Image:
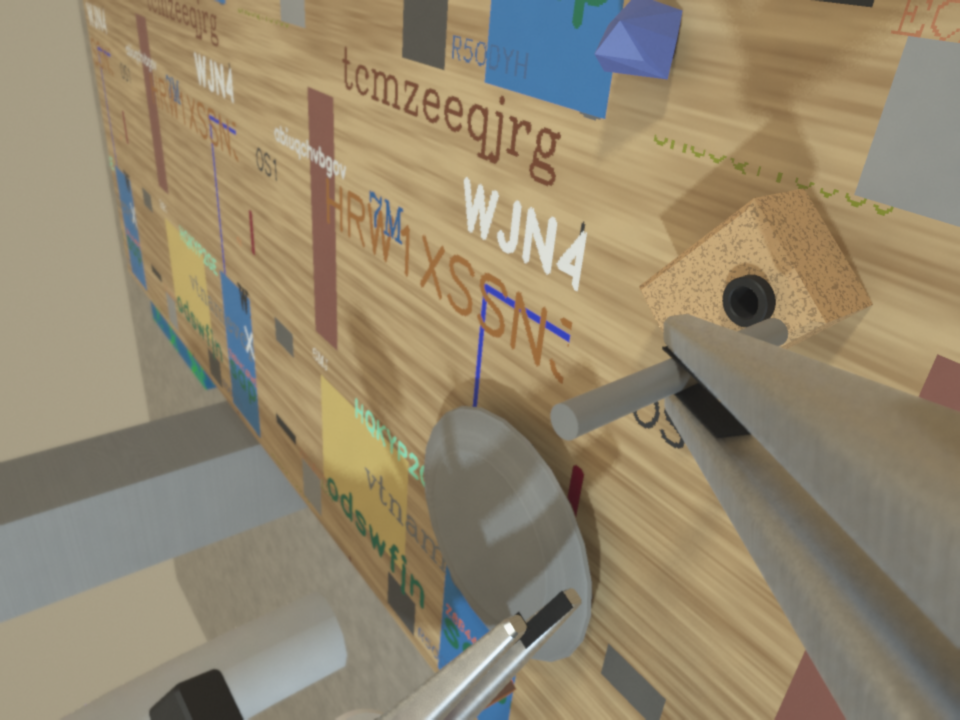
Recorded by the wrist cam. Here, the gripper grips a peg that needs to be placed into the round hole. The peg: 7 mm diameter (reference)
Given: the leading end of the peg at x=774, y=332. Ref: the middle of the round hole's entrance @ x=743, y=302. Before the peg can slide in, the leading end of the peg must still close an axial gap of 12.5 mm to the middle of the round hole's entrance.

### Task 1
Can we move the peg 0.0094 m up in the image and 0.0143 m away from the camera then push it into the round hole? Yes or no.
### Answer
No. Tilt the peg's rear end 2° away from the camera, pivoting on its leading end. Then make that move, and guide it straight in.
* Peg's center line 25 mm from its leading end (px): x=712, y=358
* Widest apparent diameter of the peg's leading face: 30 px
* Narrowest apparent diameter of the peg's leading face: 26 px
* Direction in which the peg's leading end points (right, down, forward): [0.77, -0.25, 0.58]
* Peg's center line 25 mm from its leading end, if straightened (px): x=707, y=357
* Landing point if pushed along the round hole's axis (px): x=803, y=321
